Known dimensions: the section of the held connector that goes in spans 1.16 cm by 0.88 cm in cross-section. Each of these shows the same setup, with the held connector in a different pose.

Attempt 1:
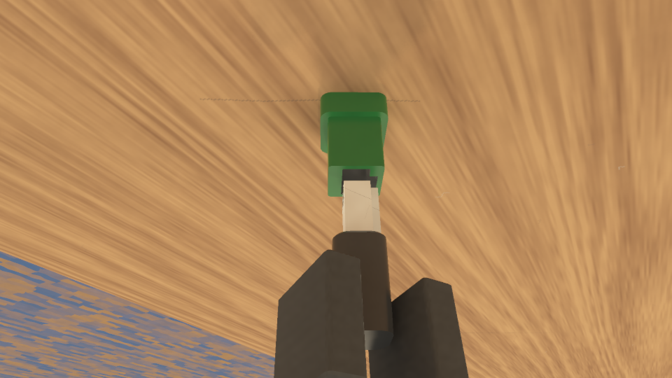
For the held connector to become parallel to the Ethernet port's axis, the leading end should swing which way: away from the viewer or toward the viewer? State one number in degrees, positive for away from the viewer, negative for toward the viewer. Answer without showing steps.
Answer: 0
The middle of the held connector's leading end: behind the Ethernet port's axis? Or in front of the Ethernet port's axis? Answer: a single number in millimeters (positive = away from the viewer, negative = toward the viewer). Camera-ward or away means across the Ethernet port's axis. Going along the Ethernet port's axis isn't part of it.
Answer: -0.1
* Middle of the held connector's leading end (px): [355, 192]

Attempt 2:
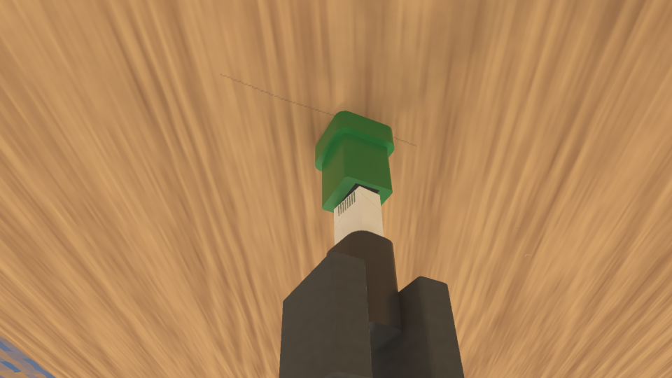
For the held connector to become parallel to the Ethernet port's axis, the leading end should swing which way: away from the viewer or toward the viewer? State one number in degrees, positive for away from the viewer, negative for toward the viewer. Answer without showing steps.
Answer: 0
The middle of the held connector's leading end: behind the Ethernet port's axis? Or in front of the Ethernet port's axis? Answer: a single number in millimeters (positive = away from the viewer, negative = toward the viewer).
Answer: 0.0
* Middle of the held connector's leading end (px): [356, 201]

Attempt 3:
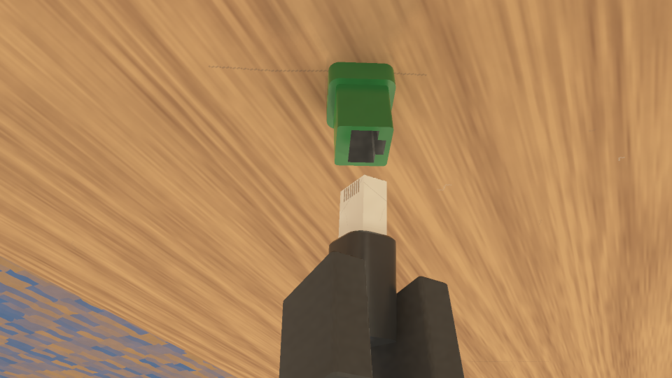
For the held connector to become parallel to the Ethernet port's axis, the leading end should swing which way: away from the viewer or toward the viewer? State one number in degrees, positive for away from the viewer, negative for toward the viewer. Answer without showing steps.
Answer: 13
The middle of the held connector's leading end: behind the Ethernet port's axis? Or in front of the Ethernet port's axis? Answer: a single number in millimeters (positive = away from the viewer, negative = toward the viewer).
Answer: 3.4
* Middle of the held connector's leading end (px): [363, 185]

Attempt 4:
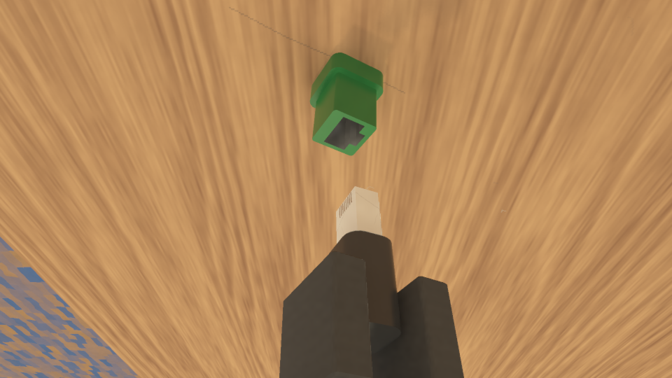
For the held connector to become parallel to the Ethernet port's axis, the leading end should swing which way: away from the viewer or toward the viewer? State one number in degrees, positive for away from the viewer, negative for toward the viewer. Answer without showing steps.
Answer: -3
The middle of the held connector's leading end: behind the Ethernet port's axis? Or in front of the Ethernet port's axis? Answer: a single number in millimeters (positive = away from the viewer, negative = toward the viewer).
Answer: 0.3
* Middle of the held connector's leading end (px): [356, 201]

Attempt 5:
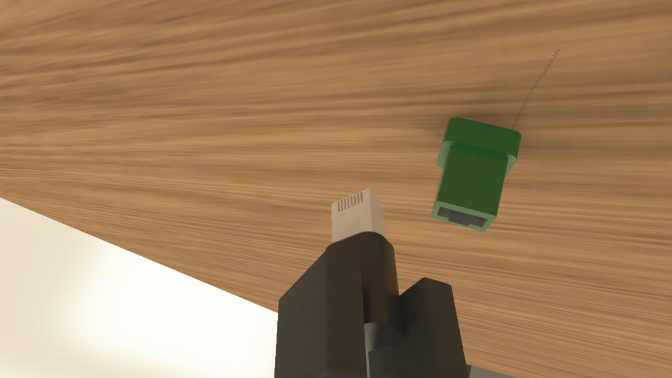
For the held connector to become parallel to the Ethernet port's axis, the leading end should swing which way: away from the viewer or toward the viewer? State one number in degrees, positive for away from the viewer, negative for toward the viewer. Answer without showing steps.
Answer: -21
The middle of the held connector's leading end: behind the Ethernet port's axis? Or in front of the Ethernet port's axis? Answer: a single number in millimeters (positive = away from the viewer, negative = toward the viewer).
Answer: 1.4
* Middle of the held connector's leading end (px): [356, 201]

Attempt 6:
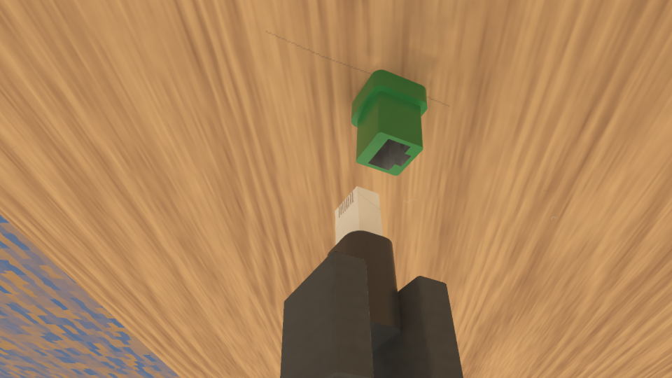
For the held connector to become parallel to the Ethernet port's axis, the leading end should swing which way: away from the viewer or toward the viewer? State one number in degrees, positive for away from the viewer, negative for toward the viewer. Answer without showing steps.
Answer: -4
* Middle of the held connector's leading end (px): [356, 201]
